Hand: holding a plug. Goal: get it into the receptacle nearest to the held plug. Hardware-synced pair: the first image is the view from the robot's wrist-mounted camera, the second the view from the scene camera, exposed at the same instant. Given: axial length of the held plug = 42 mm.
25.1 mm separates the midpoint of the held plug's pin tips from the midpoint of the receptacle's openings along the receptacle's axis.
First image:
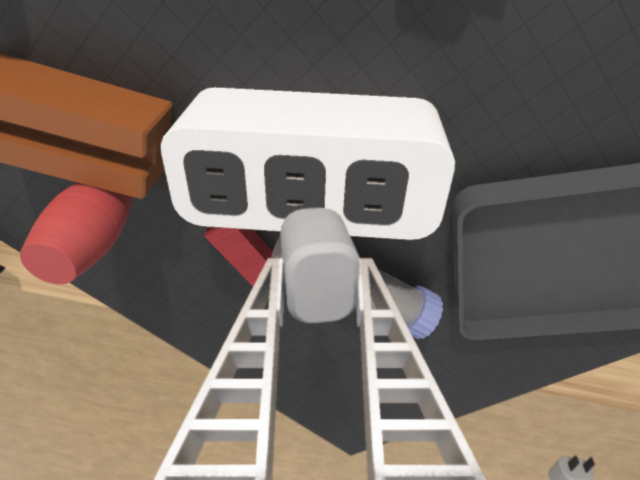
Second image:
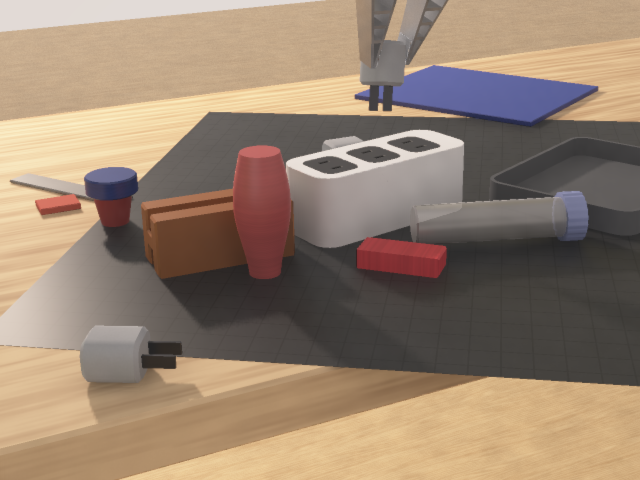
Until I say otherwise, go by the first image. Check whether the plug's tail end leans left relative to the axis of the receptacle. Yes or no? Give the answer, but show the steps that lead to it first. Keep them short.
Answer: Tip at (306, 222)
30 mm back along its center line: (318, 266)
If it were straight, that would be at (297, 280)
The difference has a component of 17.6 px right
At about 3.31 px/mm, that's 17.6 / 3.31 = 5.3 mm
Its tail end leans asin(5.3 / 30) = 10° that way, so its tip points left
Answer: no
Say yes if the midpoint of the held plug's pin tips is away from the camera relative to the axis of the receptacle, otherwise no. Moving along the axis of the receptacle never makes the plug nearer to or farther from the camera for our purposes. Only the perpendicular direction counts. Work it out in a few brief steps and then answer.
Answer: The first image: tip at (306, 222), receptacle at (295, 189)
The second image: tip at (380, 111), receptacle at (373, 154)
Let g be the gap along the axis, d the offset away from the first image's camera, and s the offset to the right in the first image
s ≈ 6.8 mm
In the first image it looks 10.4 mm out along the axis: 0.54 g + 0.84 d - 0.03 s = 10.4
In the second image it looks 25.9 mm out along the axis: 0.95 g - 0.26 d + 0.15 s = 25.9
Solving: g = 25.2 mm, d = -3.6 mm
Answer: no
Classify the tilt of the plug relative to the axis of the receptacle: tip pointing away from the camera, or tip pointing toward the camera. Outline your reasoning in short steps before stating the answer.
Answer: Tip at (306, 222)
30 mm back along its center line: (318, 266)
If it were straight, that would be at (297, 280)
The difference has a component of 14.8 px toward the camera
At about 2.43 px/mm, that's 14.8 / 2.43 = 6.1 mm
Its tail end leans asin(6.1 / 30) = 12° that way, so its tip points away from the camera
Answer: away
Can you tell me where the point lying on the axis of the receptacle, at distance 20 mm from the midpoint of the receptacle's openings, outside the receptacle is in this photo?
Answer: (288, 218)
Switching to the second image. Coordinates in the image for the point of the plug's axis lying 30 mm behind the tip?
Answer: (382, 61)
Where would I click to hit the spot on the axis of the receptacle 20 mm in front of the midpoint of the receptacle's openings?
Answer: (373, 122)
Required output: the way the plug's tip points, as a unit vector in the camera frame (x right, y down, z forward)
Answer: [-0.05, 0.99, 0.12]
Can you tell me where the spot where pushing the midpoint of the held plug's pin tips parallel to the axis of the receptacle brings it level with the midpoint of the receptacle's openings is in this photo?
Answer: (380, 151)
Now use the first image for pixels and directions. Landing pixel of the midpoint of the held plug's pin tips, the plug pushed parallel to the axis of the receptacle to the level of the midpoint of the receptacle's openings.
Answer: (312, 185)
